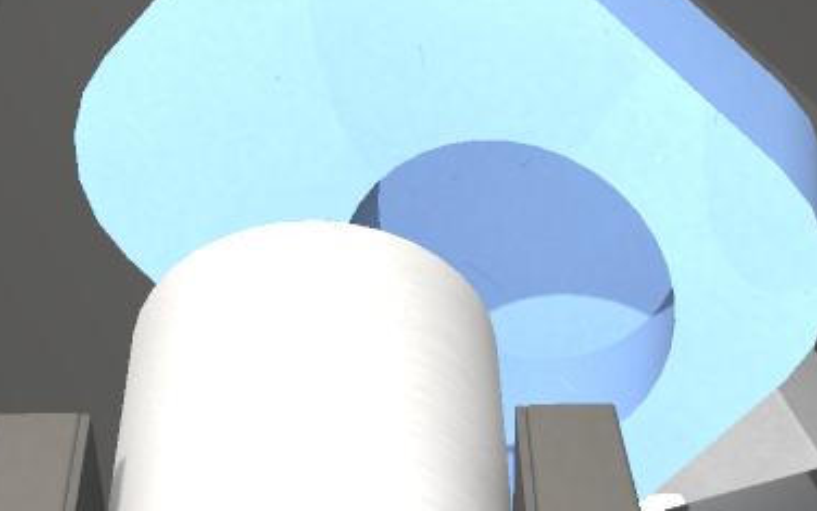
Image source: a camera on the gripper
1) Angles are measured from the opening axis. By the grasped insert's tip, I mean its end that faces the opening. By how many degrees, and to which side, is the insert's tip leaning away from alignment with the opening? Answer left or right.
18.0 degrees, left
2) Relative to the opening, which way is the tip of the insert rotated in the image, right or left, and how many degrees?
Left, 18.0 degrees
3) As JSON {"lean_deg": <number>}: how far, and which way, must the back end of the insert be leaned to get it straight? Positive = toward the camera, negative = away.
{"lean_deg": 12.1}
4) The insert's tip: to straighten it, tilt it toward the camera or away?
Away, by 12.1°.
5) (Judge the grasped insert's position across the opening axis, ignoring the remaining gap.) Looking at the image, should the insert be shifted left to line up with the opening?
No
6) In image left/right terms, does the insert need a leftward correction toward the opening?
No
